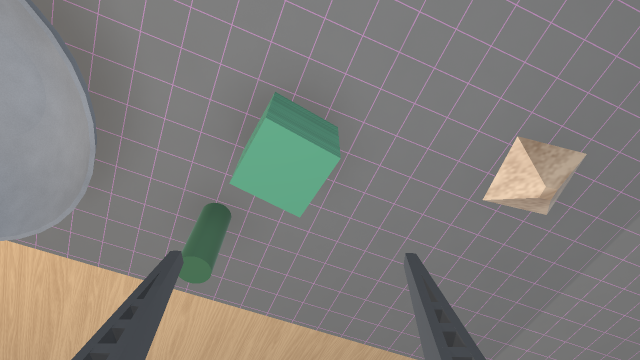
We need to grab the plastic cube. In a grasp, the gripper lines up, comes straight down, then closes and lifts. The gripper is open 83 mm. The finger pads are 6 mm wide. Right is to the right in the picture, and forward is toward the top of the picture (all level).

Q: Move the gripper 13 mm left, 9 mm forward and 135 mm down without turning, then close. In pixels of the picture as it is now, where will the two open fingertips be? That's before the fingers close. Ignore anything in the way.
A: [224, 112] and [349, 113]

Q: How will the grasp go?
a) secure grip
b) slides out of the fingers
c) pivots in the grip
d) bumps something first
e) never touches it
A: b

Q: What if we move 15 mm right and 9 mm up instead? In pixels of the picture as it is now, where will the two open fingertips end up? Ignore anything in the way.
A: [217, 274] and [452, 277]

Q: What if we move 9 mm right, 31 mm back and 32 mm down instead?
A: [233, 262] and [404, 263]

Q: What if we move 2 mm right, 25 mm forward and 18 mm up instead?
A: [155, 230] and [430, 233]

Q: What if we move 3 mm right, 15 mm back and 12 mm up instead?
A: [188, 311] and [415, 314]

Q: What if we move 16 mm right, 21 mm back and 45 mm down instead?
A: [251, 229] and [415, 231]

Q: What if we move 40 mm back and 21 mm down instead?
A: [211, 292] and [386, 294]

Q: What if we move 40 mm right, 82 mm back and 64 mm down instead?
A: [302, 291] and [435, 292]

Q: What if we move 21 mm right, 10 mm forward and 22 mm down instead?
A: [246, 203] and [448, 205]
